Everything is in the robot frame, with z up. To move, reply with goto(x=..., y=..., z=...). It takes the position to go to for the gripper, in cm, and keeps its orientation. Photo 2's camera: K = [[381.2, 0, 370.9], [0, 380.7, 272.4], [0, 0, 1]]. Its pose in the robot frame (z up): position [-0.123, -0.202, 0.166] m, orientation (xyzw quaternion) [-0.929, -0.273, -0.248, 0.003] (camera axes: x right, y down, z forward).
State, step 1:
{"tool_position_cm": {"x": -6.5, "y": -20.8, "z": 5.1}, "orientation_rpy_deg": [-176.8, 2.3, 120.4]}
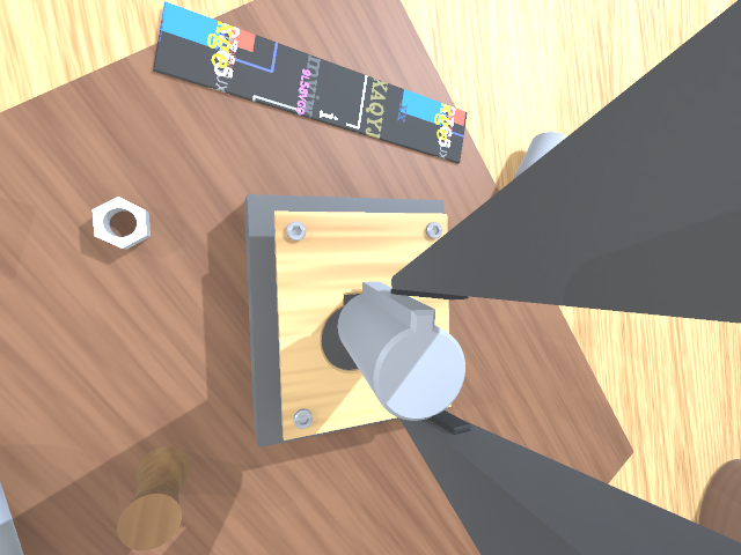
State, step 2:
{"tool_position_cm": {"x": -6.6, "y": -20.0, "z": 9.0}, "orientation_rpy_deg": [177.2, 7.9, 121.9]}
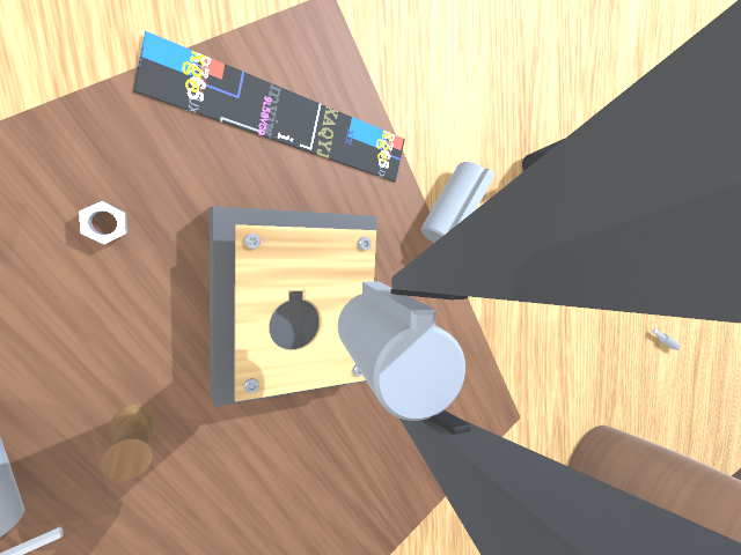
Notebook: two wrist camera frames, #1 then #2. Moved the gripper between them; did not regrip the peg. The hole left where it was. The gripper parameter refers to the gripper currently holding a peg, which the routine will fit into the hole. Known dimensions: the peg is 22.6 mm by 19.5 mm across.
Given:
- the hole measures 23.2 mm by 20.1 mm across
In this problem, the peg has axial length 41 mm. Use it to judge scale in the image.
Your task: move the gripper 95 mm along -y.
goto(x=-6.6, y=-29.5, z=9.0)

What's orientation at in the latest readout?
[177.2, 7.9, 121.9]
